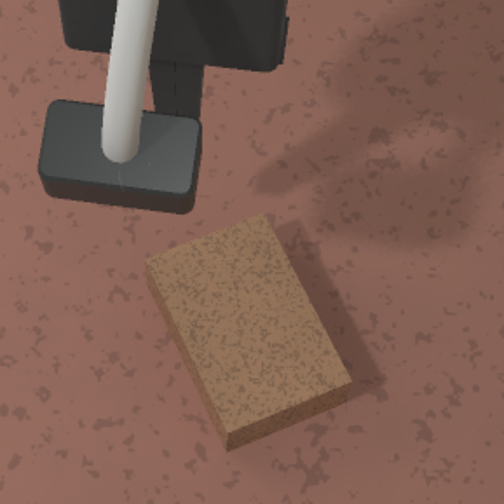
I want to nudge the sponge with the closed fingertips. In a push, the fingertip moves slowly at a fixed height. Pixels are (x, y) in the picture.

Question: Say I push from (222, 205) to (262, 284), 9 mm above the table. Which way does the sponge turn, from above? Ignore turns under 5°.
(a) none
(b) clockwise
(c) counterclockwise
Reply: b
